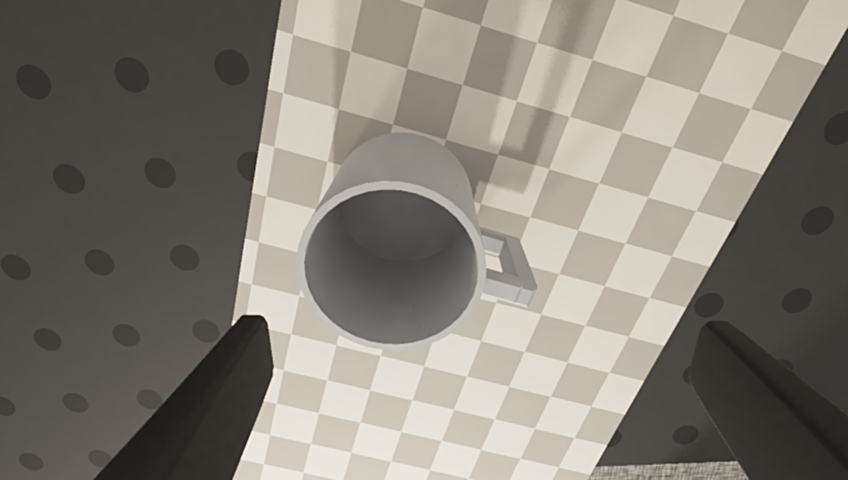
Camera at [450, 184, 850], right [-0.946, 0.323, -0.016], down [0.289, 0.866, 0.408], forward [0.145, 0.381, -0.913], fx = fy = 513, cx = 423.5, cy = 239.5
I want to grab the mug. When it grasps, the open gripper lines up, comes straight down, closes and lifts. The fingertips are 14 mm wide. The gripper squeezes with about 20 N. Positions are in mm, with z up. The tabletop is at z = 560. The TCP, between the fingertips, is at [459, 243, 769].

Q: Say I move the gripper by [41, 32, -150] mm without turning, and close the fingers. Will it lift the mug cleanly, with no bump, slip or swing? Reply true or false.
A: false

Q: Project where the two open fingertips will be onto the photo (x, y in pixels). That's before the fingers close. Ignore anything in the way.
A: [311, 236] and [473, 238]
